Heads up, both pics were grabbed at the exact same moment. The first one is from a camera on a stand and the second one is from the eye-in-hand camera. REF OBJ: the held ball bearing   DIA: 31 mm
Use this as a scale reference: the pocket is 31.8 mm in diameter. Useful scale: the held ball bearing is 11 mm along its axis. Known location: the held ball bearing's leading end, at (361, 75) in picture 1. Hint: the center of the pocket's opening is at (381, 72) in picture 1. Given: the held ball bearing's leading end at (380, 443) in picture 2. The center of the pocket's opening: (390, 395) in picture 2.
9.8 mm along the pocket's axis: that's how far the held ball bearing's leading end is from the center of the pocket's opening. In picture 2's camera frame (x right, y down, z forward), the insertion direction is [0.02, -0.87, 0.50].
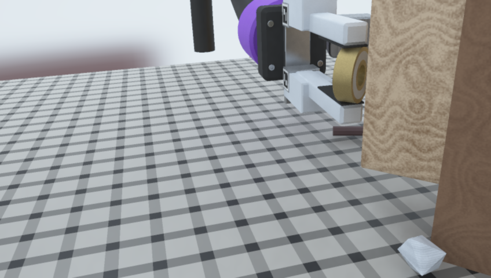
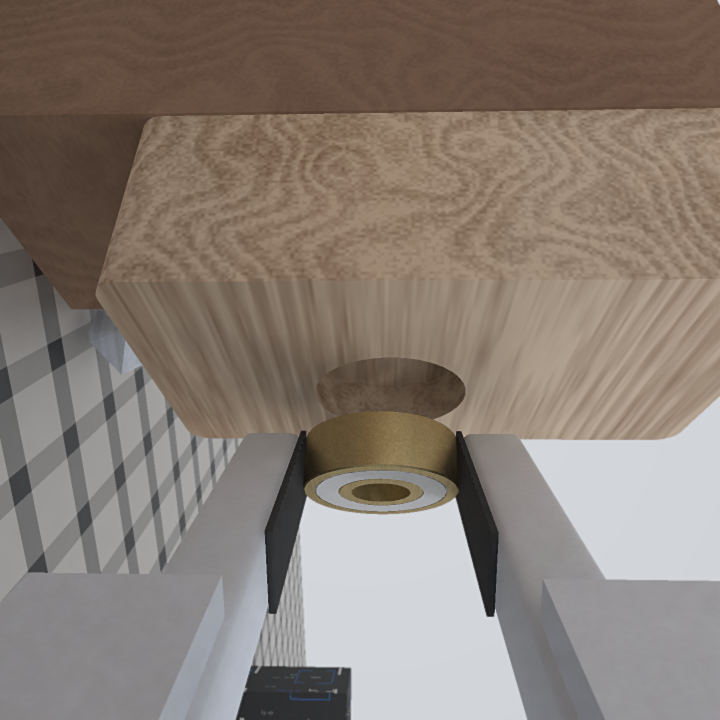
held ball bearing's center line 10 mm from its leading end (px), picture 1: (344, 73)
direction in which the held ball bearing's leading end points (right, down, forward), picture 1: [0.84, 0.18, -0.52]
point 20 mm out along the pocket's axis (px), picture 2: (390, 486)
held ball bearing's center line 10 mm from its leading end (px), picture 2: (380, 489)
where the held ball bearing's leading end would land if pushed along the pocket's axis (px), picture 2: (380, 400)
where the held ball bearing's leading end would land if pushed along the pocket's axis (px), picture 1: (379, 77)
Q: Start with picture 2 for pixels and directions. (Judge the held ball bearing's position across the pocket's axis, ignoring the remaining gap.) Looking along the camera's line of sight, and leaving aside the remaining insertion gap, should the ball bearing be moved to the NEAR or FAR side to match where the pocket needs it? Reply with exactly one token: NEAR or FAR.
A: NEAR
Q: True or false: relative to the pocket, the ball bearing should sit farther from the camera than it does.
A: False
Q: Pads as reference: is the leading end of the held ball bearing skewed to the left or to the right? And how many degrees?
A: 0.0°
